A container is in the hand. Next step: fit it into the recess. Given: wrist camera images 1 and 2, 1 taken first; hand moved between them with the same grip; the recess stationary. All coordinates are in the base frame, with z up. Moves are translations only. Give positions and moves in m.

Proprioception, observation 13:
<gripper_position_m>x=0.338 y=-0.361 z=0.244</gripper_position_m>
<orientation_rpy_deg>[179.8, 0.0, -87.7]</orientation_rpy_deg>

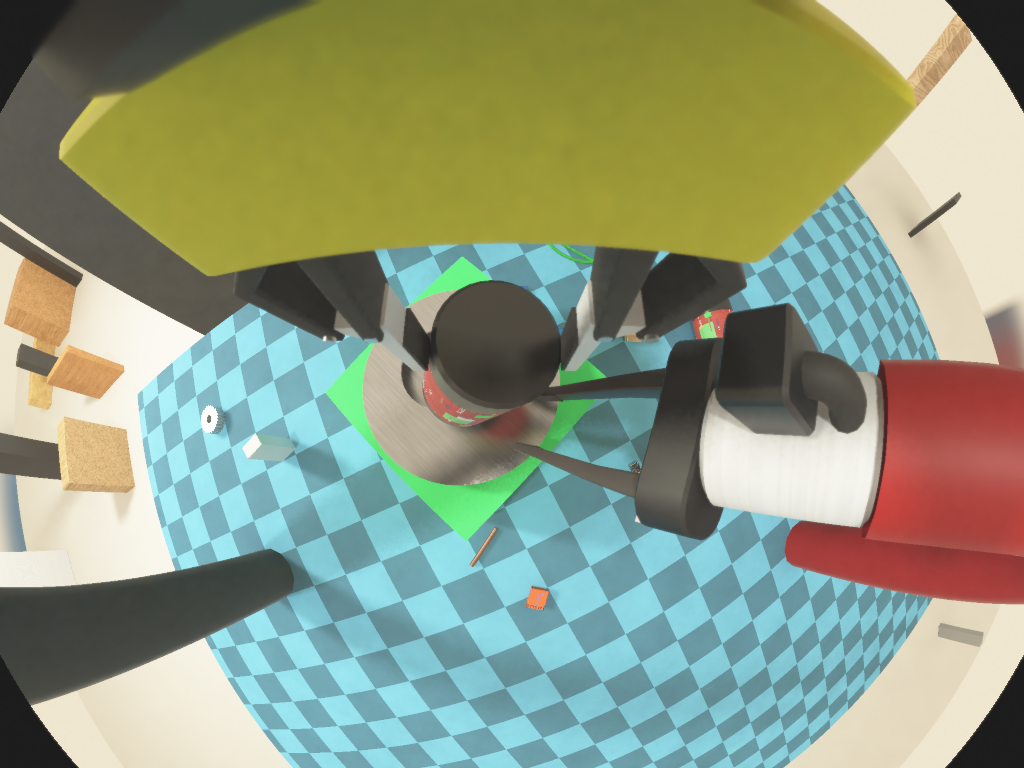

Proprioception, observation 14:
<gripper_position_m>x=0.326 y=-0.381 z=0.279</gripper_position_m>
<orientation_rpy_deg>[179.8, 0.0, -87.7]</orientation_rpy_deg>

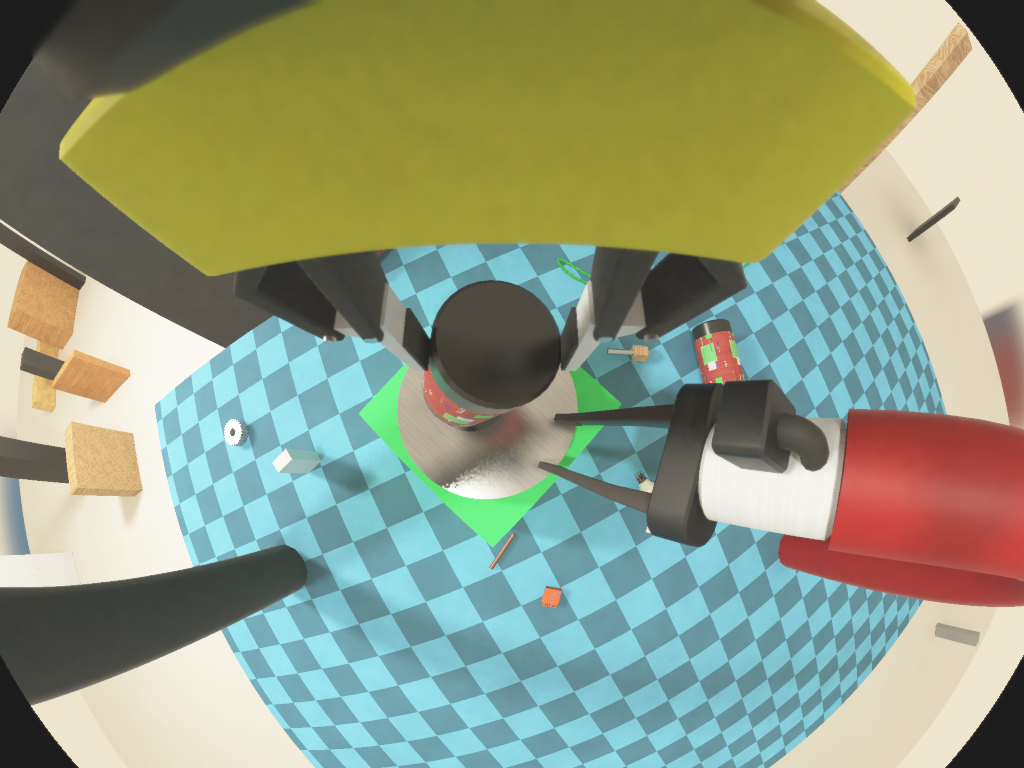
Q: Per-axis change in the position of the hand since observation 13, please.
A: x=-0.012 y=-0.020 z=0.035
